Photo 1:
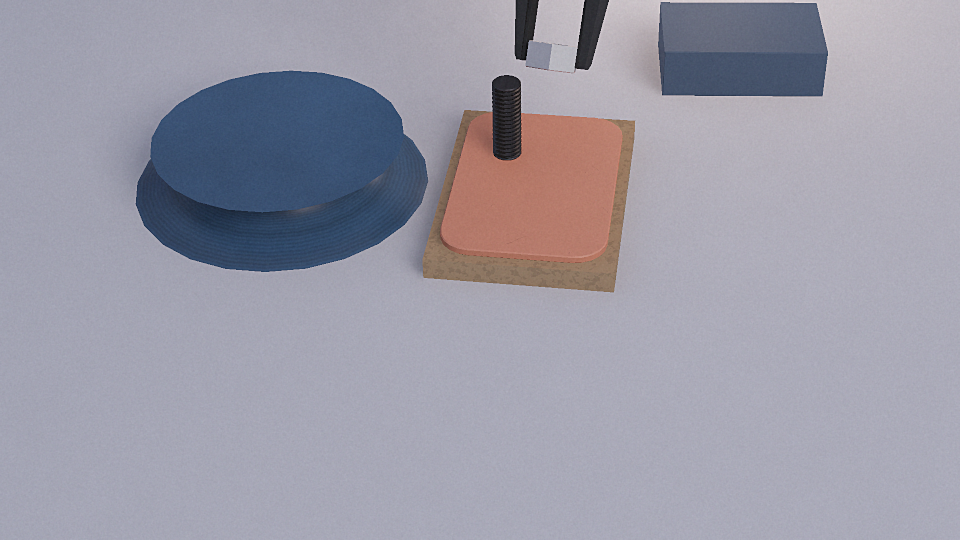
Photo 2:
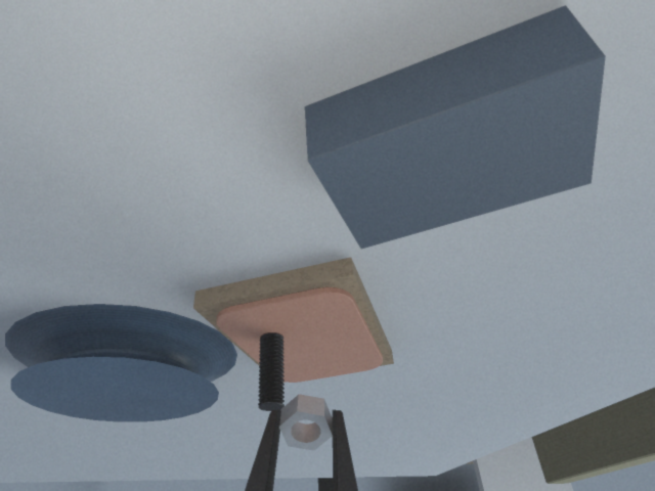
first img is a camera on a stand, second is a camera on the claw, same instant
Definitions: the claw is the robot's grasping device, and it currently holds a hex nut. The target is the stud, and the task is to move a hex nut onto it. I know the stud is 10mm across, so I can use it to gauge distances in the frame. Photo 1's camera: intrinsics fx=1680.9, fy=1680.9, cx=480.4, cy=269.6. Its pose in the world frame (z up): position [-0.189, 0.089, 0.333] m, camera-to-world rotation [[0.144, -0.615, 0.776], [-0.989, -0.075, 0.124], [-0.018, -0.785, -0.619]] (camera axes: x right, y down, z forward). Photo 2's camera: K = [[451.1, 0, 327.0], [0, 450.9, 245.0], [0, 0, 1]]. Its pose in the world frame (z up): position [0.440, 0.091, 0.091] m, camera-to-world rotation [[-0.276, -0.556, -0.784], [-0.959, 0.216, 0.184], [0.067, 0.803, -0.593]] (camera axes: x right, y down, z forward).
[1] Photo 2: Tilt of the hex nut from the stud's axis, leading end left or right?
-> Right
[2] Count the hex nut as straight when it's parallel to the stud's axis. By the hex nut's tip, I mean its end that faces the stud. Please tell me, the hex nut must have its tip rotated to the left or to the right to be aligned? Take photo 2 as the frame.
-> To the left.
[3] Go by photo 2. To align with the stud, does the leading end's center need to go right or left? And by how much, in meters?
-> Left, 0.0128 m
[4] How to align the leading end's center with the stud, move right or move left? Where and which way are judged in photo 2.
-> Left
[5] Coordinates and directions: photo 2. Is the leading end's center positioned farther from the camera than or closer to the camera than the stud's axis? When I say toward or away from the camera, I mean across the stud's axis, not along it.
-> Closer
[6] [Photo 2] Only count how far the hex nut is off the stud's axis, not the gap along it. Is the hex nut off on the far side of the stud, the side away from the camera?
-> No
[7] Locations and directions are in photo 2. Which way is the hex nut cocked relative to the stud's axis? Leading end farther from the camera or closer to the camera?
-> Farther
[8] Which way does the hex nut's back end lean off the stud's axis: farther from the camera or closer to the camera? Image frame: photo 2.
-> Closer
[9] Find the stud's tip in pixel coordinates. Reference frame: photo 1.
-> [506, 82]
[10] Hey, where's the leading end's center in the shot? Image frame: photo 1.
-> [550, 69]
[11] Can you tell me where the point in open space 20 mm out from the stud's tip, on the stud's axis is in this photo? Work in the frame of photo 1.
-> [505, 29]
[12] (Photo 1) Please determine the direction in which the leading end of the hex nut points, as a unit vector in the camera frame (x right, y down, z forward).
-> [-0.14, 0.98, 0.16]
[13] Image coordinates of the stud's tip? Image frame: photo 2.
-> [271, 407]
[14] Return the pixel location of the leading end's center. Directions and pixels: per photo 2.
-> [306, 412]
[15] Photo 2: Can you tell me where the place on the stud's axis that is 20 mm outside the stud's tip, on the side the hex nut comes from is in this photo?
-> [270, 466]
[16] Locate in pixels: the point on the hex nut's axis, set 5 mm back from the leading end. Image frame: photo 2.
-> [306, 423]
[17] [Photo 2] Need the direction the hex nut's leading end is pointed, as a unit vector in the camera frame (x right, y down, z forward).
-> [0.00, -0.40, 0.92]
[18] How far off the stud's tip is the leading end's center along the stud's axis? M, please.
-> 0.0046 m
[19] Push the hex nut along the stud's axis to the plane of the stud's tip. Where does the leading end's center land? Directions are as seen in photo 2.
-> [306, 400]
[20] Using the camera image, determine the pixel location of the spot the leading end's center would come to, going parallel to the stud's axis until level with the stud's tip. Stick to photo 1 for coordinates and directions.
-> [550, 81]
